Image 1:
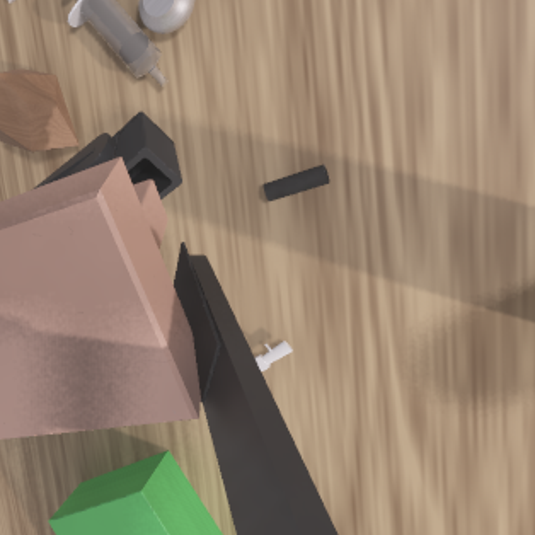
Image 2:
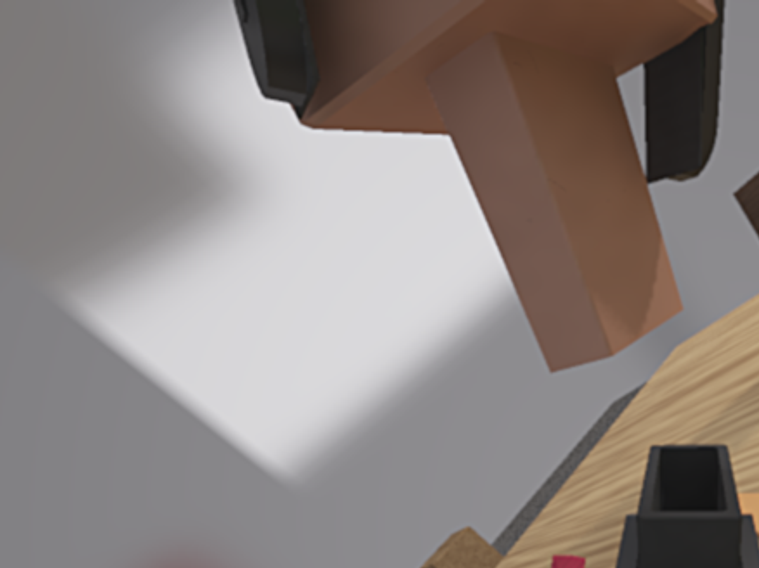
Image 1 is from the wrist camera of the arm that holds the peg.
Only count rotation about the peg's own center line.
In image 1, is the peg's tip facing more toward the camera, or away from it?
away

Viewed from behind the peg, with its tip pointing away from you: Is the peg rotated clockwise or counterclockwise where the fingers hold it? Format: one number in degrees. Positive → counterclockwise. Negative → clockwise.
26

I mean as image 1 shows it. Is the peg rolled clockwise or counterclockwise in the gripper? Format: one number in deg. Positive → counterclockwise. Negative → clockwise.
26

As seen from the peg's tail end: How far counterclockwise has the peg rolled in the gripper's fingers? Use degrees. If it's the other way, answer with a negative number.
26
